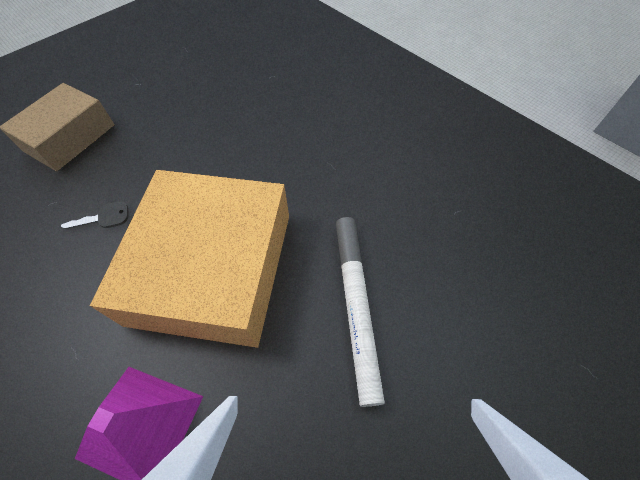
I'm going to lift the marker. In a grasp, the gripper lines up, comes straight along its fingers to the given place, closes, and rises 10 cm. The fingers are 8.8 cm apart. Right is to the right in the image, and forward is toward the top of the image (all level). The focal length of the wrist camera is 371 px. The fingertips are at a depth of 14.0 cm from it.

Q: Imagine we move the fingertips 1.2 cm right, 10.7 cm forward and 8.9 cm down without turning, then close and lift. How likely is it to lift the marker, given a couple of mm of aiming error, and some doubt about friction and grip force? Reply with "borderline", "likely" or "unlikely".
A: unlikely

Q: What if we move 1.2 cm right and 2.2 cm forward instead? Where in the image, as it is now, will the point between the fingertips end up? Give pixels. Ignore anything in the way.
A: (381, 346)

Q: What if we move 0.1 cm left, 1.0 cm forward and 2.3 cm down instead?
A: (347, 388)
